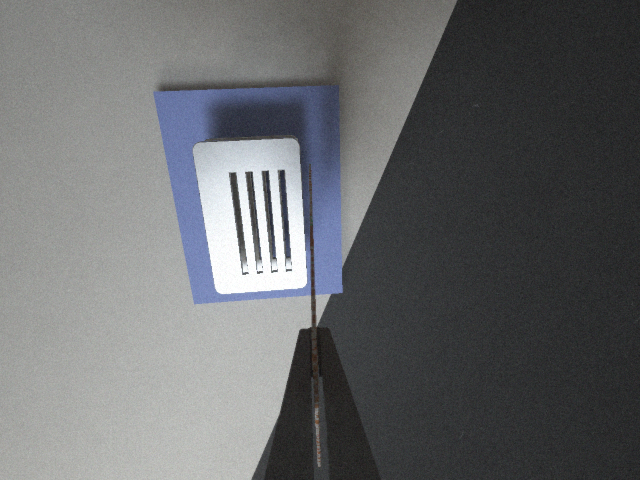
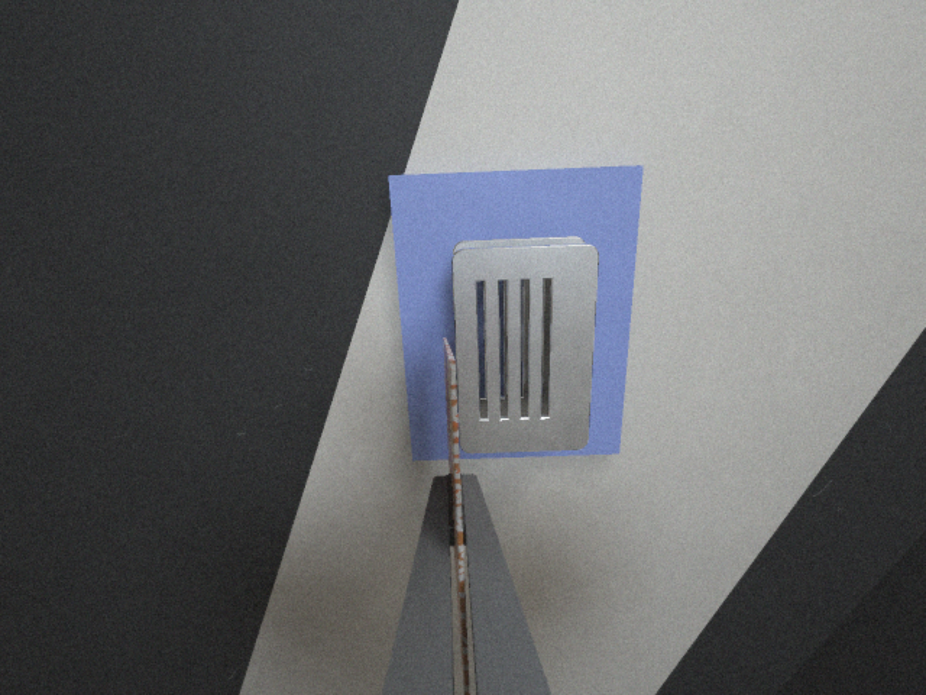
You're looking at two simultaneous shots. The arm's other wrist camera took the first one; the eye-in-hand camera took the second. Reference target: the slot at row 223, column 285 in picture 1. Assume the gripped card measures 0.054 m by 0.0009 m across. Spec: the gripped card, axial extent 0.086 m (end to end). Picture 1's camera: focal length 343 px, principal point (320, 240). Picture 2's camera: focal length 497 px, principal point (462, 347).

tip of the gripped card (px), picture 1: (312, 220)
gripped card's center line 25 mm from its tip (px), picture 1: (313, 258)
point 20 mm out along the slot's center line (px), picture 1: (285, 236)
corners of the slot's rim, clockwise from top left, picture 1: (278, 170), (284, 170), (291, 270), (286, 271)
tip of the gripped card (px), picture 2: (448, 419)
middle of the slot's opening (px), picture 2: (482, 354)
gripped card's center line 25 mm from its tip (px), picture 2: (450, 438)
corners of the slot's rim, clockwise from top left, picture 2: (476, 281), (484, 281), (487, 419), (480, 419)
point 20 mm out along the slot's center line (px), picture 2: (484, 375)
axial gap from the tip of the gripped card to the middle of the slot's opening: 3.13 cm
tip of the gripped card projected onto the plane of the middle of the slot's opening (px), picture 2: (450, 380)
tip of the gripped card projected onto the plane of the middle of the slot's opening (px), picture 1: (308, 203)

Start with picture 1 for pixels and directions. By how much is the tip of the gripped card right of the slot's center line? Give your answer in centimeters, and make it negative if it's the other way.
1.29

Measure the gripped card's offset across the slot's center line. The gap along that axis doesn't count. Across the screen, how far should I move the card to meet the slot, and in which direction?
12.9 mm to the left

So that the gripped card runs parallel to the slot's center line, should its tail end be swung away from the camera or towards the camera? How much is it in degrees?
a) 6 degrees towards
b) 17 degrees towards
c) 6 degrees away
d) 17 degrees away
b

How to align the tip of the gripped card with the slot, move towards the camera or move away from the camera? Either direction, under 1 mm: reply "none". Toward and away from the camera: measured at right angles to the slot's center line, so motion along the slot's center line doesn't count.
away

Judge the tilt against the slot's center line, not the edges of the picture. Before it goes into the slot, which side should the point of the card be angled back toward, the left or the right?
It should be angled back toward the left.

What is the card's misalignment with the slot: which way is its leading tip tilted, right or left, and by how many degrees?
Right, 4 degrees

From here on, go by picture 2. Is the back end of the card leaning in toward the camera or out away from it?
toward
